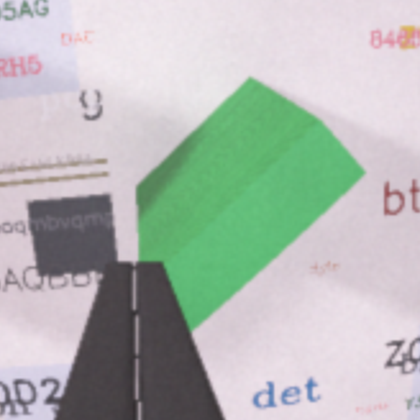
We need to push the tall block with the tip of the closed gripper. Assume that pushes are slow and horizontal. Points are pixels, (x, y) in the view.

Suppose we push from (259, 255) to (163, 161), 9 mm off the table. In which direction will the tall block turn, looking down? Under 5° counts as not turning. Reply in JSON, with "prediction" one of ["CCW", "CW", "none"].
{"prediction": "CW"}
